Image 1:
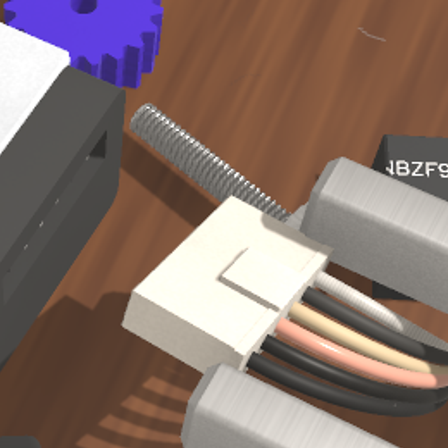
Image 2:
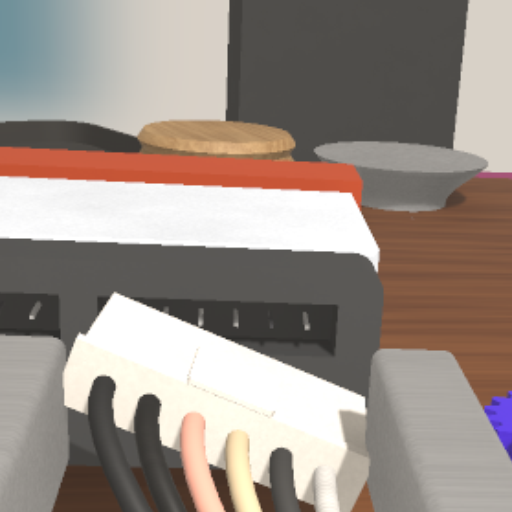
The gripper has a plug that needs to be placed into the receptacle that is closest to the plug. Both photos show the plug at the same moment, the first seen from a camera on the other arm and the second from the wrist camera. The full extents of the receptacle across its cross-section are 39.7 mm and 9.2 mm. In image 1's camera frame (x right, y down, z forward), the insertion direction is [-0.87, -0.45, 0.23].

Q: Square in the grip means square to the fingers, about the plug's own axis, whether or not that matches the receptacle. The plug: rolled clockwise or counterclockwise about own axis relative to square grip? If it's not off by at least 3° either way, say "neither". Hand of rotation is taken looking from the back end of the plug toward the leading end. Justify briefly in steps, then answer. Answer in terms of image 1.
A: Across its leading end, its midline runs from [171, 274] to [183, 239]
Square in the fingers, that would run from [175, 269] to [179, 244]
So it's rolled about 20° clockwise
=> Clockwise

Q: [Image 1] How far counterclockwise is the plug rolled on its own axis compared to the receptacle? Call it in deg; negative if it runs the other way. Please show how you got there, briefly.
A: Across its leading end, its midline runs from [171, 274] to [183, 239]
Matched to the receptacle, that would run from [175, 269] to [179, 244]
So it's rolled about 20° clockwise
=> -20

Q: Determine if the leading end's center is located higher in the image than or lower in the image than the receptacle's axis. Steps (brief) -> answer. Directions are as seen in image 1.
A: Leading end at [177, 257], receptacle at [56, 216]
Gap along the axis ≈ 24.8 mm
Pushed straight in, it lands at [61, 203]
Its miss has a component of 13.8 px up in the image
Scale that way ≈ 5.3 px/mm
Offset = 13.8 / 5.3 = 2.6 mm
=> Higher

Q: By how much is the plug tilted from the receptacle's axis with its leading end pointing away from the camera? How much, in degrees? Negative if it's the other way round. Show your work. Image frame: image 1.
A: If it were straight, the plug would be seen about 79° from end-on
It's seen about 77° from end-on
Its back end leans 79 - 77 = 2° closer to the camera, so its leading end points farther from the camera
=> 2

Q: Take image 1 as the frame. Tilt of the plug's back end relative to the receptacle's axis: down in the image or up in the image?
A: Down

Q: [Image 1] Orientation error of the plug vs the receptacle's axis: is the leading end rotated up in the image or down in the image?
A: Up

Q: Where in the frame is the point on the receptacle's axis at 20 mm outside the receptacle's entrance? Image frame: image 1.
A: [148, 259]

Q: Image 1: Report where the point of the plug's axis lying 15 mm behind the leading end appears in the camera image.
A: [247, 295]

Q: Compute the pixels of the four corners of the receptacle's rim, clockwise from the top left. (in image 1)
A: [107, 128], [105, 158], [4, 305], [2, 279]

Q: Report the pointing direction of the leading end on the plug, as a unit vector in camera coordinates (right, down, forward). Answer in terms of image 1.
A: [-0.82, -0.51, 0.26]

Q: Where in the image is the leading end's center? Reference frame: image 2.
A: [230, 370]

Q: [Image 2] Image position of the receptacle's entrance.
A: [218, 327]

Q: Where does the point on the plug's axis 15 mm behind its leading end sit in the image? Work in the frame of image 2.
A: [221, 408]

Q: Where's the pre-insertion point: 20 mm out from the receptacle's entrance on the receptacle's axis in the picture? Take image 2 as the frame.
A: [216, 368]

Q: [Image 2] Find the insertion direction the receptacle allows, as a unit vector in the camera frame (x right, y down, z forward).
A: [-0.07, -0.39, 0.92]

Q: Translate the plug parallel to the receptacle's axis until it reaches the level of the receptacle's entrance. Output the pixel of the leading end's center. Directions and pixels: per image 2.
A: [230, 318]
